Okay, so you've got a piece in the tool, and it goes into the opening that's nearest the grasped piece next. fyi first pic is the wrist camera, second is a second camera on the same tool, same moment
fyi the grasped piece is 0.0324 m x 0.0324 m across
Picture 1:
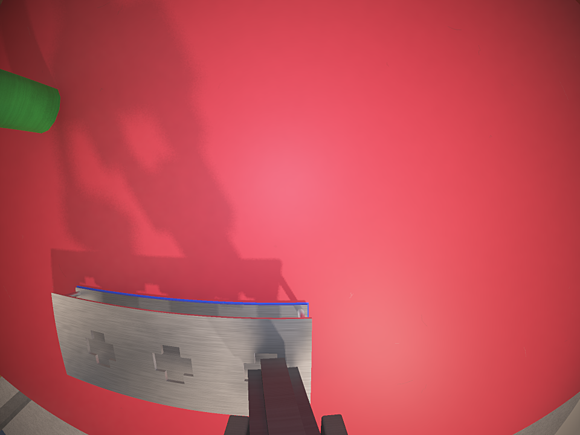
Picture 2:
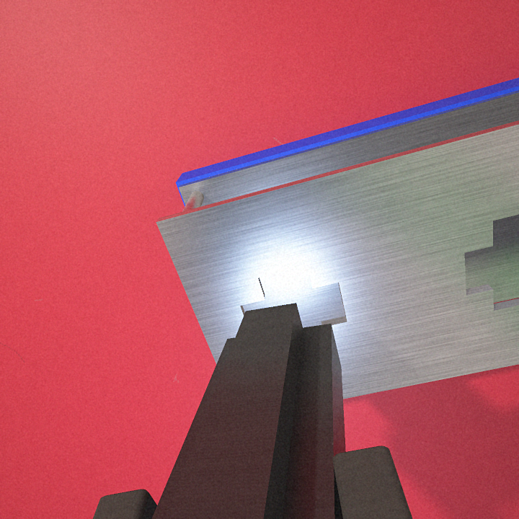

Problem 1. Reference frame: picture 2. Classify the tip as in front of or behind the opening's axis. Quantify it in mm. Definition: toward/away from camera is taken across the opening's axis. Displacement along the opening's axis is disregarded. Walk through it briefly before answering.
Picture 2: tip at [283, 352], opening at [294, 313]
Picture 1: tip at [273, 377], opening at [266, 373]
Let g be the gap along the axis, d the offset away from picture 2's camera, and s the offset to the right in picture 2
s ≈ -4.7 mm
In picture 2 it looks 11.3 mm out along the axis: 0.57 g + 0.82 d + 0.03 s = 11.3
In picture 1 it looks 2.5 mm out along the axis: 0.51 g - 0.86 d - 0.01 s = 2.5
Solving: g = 13.0 mm, d = 4.9 mm
Answer: behind, 4.9 mm
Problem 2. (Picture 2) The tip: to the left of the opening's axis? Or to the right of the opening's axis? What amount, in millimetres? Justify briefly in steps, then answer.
Tip at [283, 352], opening at [294, 313]
Gap along the axis ≈ 13.1 mm
Pushed straight in, it lands at [281, 327]
Its miss has a component of 14.1 px to the left
Scale that way ≈ 3.0 px/mm
Offset = 14.1 / 3.0 = 4.7 mm
Answer: left, 4.7 mm
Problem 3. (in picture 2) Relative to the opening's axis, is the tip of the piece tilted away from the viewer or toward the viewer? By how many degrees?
away, 6°
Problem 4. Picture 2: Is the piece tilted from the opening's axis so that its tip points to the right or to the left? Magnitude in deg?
right, 8°
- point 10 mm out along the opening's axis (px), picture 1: [265, 380]
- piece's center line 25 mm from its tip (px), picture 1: [277, 401]
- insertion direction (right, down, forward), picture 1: [-0.02, 0.07, 1.00]
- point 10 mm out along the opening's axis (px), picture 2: [296, 332]
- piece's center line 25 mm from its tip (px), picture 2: [273, 411]
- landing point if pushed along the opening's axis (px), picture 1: [273, 368]
